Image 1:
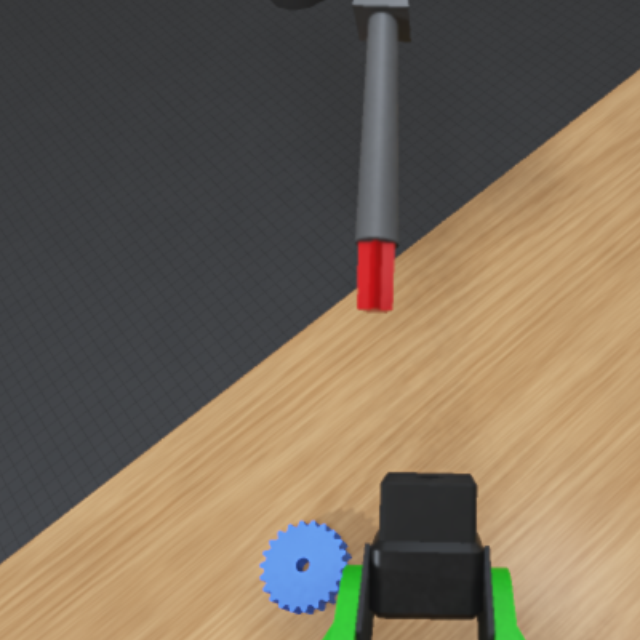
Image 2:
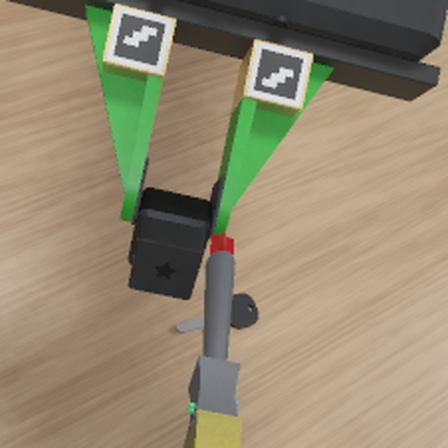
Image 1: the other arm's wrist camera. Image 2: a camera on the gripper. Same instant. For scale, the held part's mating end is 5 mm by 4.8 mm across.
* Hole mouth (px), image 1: (429, 477)
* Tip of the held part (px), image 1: (375, 311)
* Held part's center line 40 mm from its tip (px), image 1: (382, 31)
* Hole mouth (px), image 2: (165, 271)
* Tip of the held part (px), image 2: (221, 239)
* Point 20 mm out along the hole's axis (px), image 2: (158, 321)
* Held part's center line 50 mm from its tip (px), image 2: (212, 414)
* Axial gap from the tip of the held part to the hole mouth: 26.9 mm
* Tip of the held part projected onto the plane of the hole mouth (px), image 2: (225, 173)
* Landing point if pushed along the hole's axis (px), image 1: (370, 503)
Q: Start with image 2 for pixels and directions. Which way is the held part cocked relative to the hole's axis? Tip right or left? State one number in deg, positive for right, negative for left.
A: 0
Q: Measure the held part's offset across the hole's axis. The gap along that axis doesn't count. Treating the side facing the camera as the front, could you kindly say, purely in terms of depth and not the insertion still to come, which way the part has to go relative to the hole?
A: Toward the back
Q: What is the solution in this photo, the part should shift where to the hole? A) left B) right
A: A
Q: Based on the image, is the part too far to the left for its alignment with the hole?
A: No
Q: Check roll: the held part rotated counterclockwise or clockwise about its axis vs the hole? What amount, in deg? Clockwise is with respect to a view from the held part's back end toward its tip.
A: Hard to tell from this view: probably between 23 deg clockwise and 9 deg counterclockwise. A closer look or another angle would help.
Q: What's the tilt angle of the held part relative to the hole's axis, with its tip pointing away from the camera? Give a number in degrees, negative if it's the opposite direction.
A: 0
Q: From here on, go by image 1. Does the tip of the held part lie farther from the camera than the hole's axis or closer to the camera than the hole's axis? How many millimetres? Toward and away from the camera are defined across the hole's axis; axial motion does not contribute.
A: Closer, 33.7 mm
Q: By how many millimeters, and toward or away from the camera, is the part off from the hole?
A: 33.7 mm toward the camera.
